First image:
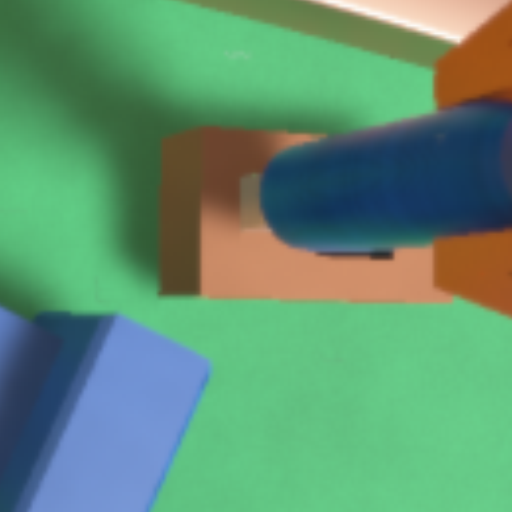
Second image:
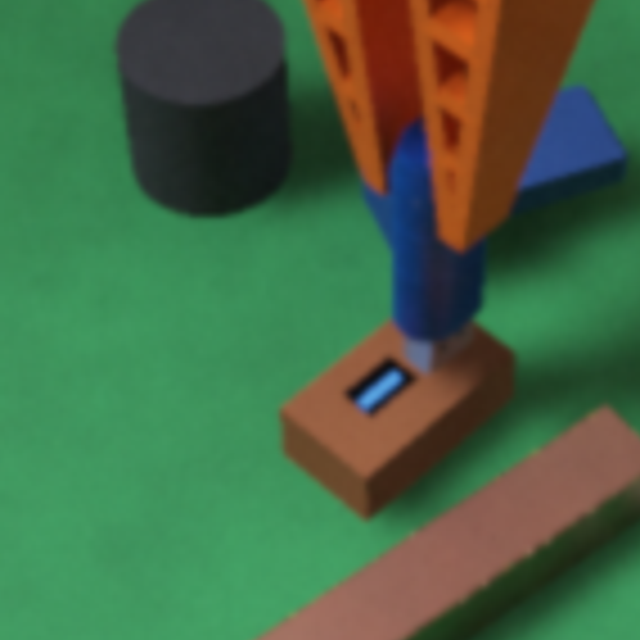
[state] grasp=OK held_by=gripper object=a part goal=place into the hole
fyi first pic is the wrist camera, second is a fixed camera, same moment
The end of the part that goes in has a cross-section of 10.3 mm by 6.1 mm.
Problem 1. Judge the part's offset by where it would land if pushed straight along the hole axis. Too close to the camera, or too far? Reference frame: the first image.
Too close.
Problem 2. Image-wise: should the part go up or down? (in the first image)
Down
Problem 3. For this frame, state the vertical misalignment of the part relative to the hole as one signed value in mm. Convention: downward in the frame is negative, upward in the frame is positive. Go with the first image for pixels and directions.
+3.9 mm
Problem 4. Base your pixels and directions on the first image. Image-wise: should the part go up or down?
Down
